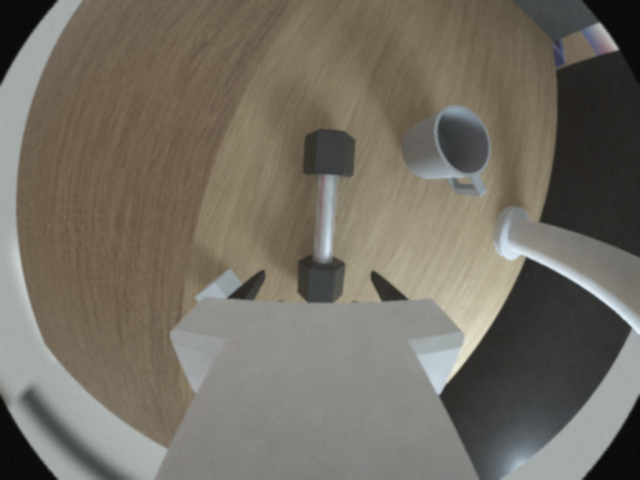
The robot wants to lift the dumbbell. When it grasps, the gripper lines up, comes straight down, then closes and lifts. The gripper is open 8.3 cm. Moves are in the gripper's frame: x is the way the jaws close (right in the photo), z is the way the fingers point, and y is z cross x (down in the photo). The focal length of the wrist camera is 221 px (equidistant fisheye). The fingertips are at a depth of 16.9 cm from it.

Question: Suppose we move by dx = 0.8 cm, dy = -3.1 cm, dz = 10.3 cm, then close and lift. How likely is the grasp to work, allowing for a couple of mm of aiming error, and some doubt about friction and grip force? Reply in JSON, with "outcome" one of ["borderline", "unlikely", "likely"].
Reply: {"outcome": "likely"}

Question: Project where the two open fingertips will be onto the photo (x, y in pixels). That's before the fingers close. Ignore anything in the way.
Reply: [290, 218] and [359, 218]

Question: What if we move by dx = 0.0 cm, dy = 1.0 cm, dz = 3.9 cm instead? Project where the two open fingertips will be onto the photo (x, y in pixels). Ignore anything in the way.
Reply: [275, 269] and [360, 269]

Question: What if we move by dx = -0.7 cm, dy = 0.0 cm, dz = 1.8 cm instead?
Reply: [262, 265] and [357, 266]

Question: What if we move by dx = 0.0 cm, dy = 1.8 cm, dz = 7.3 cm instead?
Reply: [281, 264] and [355, 265]

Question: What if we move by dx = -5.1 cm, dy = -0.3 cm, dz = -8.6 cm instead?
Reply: [142, 321] and [295, 344]

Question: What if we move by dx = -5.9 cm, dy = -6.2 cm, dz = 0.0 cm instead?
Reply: [192, 196] and [293, 192]

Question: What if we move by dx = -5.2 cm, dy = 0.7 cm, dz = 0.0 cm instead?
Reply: [208, 278] and [304, 282]

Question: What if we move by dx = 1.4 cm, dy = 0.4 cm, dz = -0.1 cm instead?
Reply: [282, 279] and [387, 279]

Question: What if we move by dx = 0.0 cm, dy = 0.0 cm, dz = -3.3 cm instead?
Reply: [254, 293] and [381, 294]
